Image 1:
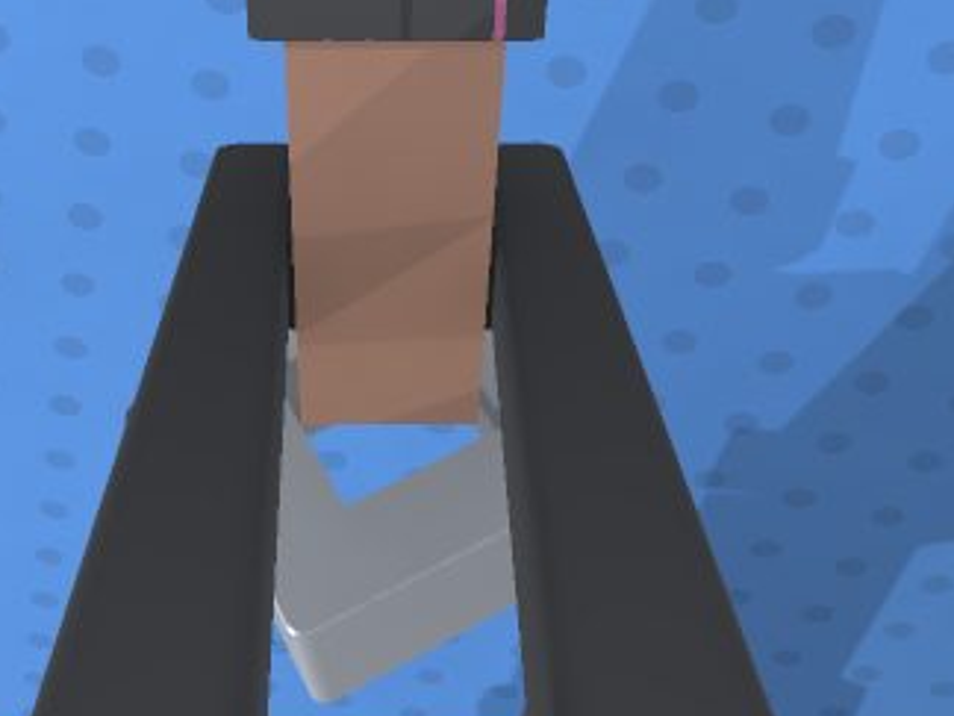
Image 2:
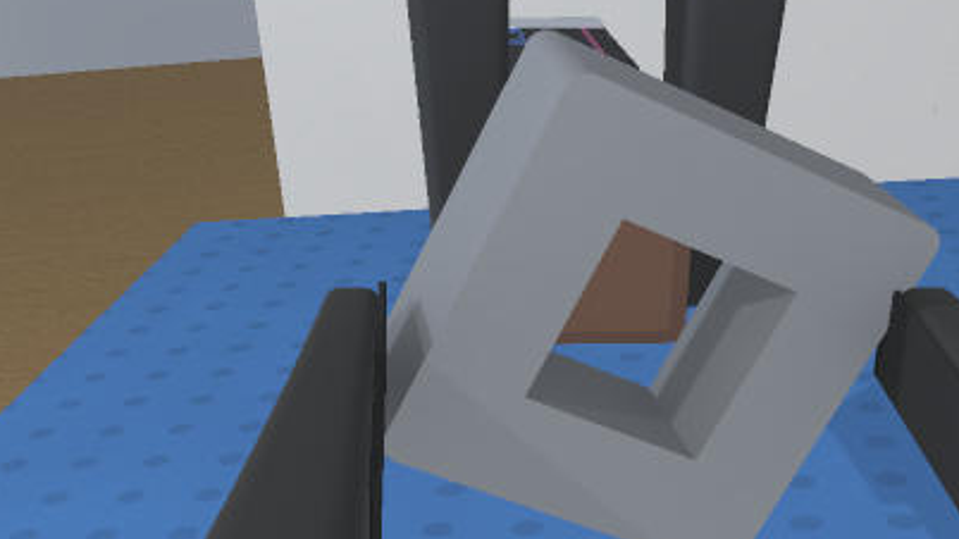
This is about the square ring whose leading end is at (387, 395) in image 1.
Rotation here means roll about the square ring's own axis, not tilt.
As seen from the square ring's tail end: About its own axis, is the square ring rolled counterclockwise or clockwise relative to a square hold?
Clockwise

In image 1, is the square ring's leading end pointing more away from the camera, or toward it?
Toward
